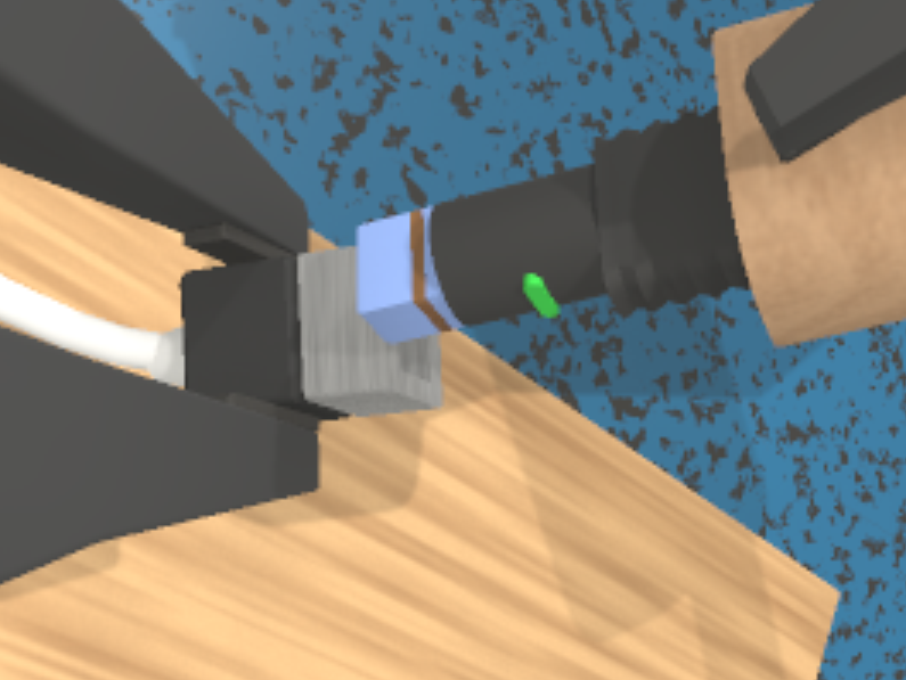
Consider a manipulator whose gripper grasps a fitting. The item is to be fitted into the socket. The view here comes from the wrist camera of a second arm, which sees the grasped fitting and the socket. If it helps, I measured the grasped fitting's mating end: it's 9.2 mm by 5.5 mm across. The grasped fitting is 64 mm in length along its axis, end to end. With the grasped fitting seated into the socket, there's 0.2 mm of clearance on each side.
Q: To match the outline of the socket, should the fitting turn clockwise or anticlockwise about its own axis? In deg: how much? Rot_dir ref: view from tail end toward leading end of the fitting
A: anticlockwise, 16 degrees
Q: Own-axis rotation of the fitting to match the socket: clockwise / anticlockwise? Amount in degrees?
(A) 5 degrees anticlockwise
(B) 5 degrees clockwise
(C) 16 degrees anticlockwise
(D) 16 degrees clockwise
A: C
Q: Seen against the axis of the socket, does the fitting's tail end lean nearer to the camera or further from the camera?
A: further
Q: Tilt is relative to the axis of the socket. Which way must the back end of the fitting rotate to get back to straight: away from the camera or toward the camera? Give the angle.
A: Toward the camera, 6°
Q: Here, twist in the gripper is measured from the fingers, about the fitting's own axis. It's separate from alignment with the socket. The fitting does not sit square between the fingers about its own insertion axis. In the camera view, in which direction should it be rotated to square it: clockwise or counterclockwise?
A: Counterclockwise
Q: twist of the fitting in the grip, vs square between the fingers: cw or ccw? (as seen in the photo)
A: cw
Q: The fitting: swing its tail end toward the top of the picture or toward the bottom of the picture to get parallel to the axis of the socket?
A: down
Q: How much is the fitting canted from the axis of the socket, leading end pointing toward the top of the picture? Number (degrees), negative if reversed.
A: -5
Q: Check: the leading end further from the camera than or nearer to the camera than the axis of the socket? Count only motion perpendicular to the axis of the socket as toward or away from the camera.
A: nearer
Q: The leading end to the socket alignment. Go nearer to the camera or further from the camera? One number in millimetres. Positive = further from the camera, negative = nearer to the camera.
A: +8.6
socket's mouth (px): [413, 327]
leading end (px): [371, 286]
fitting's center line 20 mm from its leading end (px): [576, 235]
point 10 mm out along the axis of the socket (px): [505, 316]
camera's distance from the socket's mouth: 13.4 cm
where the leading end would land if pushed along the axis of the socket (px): [360, 287]
